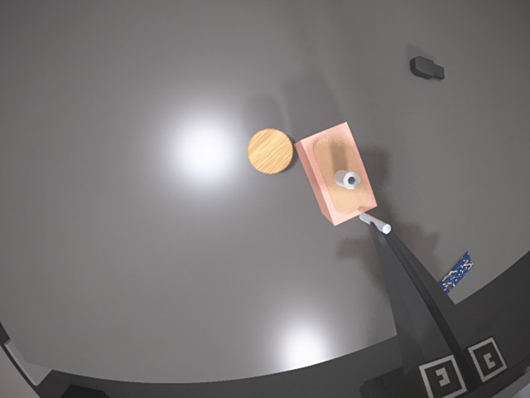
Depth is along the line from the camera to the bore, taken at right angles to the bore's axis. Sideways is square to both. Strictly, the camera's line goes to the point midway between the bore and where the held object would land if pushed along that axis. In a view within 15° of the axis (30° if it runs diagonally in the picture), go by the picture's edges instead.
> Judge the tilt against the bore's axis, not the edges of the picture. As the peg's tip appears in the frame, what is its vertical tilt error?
Tip tilted down

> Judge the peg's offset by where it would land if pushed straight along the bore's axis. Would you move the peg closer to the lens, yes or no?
Yes

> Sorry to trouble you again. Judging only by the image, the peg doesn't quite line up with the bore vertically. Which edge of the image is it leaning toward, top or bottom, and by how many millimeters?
Bottom, 19.7 mm

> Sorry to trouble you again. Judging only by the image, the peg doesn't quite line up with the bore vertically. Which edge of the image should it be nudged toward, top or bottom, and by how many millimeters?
Top, 19.7 mm

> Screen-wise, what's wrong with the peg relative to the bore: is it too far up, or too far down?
It's too far down on the screen.
